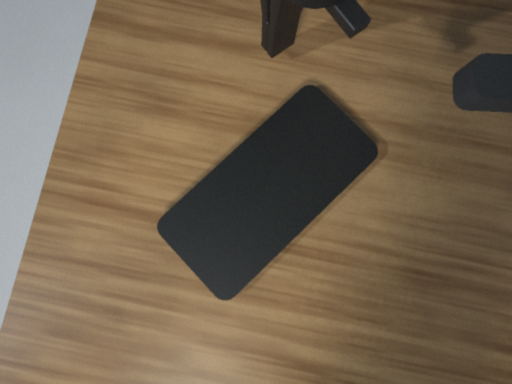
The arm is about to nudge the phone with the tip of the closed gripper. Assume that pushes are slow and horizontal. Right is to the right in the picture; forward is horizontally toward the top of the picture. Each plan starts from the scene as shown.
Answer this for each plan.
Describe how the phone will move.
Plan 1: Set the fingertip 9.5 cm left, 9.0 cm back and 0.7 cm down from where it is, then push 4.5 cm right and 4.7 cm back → It slides, and turns counterclockwise by about 25° (seen from above).
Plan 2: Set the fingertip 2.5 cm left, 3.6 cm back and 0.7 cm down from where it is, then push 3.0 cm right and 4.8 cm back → It slides, and turns clockwise by about 20° (seen from above).
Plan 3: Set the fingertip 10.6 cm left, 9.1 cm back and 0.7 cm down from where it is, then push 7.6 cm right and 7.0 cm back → It slides, and turns counterclockwise by about 40° (seen from above).
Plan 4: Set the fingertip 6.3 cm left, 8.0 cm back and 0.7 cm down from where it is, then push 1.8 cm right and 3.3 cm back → It slides, and turns counterclockwise by about 20° (seen from above).
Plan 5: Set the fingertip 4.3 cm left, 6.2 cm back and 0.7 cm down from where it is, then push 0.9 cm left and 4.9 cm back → It slides, and turns counterclockwise by about 15° (seen from above).
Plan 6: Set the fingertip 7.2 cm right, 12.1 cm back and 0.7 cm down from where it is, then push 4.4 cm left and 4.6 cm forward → It slides, and turns counterclockwise by about 20° (seen from above).
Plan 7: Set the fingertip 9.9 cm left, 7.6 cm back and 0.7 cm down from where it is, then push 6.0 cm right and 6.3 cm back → It slides, and turns counterclockwise by about 30° (seen from above).
